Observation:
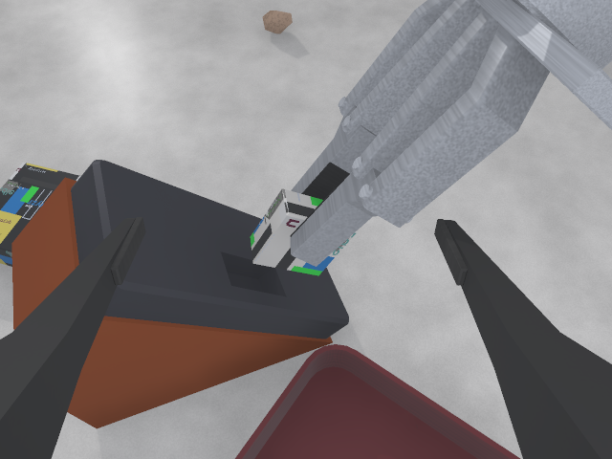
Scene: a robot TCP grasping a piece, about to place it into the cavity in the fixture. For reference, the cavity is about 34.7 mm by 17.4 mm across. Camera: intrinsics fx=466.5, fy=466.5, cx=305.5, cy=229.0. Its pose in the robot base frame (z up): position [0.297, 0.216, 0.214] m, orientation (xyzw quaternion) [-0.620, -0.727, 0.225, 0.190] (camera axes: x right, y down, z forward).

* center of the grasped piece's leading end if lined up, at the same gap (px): (279, 254)
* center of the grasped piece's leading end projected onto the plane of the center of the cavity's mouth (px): (259, 277)
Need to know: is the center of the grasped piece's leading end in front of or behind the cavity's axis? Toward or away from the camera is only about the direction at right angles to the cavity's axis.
behind
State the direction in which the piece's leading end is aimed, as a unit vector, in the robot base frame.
[0.24, -0.45, -0.86]
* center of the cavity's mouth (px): (254, 275)
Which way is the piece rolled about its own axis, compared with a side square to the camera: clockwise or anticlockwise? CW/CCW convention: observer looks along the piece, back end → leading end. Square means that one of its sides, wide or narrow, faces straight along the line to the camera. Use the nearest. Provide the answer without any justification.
anticlockwise
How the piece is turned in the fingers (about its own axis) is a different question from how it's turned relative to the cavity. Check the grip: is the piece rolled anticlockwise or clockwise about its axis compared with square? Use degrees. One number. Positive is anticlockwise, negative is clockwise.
8
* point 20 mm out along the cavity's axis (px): (286, 249)
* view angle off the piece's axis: 47 degrees
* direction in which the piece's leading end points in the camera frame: [-0.48, 0.62, 0.62]
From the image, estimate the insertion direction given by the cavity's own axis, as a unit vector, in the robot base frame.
[0.38, -0.66, -0.65]
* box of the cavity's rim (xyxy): [220, 251, 286, 296]
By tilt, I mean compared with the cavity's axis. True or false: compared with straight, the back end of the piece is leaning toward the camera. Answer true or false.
true
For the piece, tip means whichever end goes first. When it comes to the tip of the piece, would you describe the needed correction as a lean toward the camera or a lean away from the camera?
Toward
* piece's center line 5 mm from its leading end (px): (289, 250)
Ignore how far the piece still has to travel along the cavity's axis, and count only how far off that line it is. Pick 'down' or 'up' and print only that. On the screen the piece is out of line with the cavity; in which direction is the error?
down
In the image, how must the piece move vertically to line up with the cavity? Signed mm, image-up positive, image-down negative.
+2.2 mm
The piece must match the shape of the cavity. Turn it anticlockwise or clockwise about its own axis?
anticlockwise
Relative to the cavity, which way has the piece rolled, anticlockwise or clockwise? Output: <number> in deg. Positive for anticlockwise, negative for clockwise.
-13
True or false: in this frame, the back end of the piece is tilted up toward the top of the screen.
True
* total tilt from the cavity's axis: 19 degrees
